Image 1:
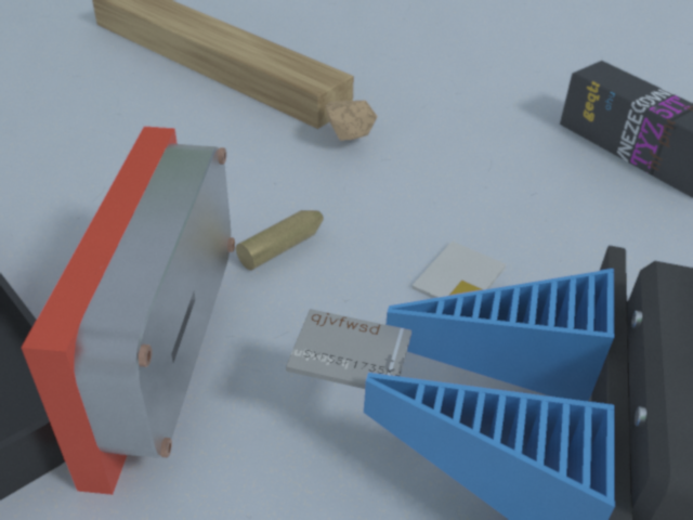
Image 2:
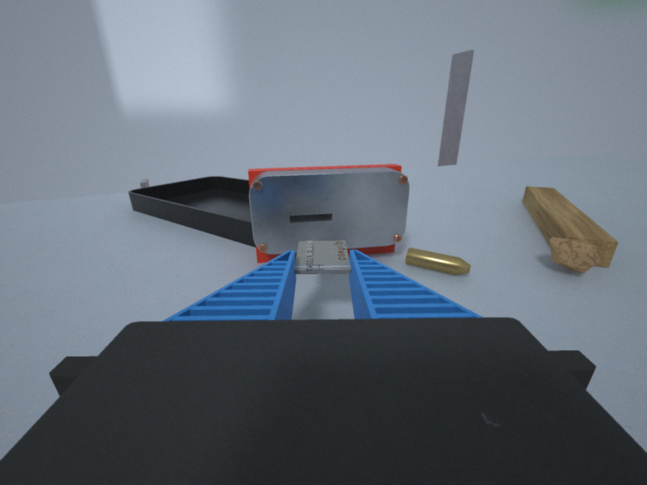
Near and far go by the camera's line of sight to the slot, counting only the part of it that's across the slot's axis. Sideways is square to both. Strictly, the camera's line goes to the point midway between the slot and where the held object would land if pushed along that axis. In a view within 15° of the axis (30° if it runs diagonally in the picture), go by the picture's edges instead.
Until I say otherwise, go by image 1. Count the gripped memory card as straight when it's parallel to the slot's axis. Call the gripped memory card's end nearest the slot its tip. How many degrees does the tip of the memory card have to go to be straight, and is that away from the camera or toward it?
5.7°, toward the camera
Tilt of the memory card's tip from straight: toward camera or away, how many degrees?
Away, 5.7°
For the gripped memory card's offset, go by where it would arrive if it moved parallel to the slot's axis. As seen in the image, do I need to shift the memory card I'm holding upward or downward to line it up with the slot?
upward
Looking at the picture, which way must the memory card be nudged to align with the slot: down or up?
Up
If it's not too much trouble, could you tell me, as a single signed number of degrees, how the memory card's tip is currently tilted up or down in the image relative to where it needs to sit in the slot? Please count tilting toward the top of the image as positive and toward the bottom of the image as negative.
+7.2°
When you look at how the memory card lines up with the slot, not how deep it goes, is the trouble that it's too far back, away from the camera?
Yes
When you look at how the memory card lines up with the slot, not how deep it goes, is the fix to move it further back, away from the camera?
No
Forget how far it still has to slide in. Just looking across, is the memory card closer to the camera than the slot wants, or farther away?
farther away
